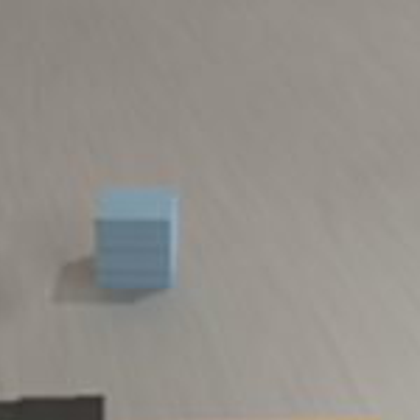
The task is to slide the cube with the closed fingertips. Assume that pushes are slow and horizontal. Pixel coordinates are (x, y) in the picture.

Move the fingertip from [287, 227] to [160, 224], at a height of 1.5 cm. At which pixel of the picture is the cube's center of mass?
[136, 236]

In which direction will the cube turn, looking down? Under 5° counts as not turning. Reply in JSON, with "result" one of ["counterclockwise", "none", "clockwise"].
{"result": "counterclockwise"}
